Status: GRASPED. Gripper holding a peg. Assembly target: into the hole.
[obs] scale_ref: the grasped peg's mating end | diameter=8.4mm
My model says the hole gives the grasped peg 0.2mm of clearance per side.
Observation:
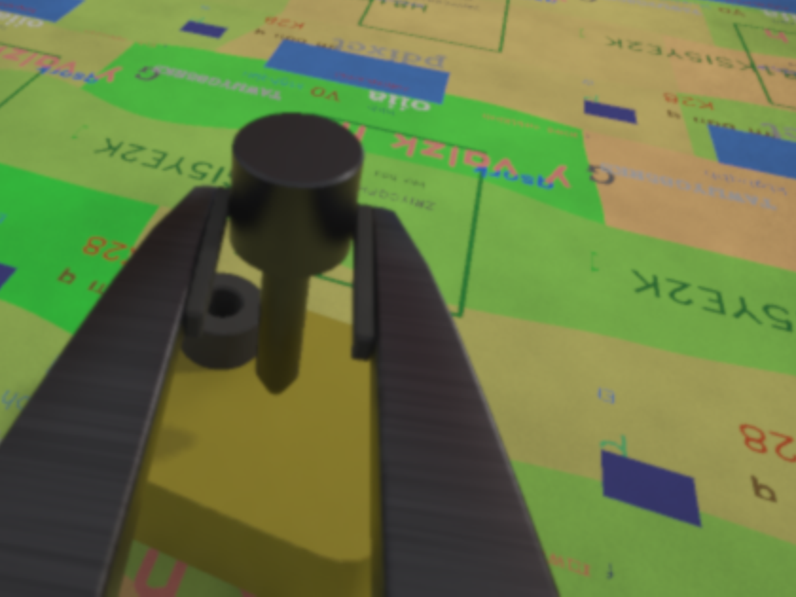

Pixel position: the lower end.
[275, 386]
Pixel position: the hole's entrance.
[222, 301]
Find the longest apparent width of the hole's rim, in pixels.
40 px
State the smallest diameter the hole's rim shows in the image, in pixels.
29 px
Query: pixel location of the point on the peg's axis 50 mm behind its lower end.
[295, 174]
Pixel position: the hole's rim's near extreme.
[220, 315]
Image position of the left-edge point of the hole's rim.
[202, 299]
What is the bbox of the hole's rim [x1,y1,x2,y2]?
[202, 287, 242, 316]
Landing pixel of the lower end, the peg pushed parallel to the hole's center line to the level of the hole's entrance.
[274, 396]
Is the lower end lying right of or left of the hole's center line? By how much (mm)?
right, 12.3 mm
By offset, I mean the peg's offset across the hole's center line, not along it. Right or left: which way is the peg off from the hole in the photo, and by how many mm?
Right, 12.3 mm
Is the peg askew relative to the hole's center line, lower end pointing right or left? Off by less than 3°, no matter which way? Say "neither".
neither
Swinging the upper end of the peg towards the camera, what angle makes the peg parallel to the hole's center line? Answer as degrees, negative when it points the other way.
0
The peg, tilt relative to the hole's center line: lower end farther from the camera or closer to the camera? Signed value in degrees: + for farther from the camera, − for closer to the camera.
0
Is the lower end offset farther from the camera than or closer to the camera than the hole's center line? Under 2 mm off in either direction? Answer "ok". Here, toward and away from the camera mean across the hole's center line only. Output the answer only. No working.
closer
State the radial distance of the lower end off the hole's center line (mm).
26.8 mm
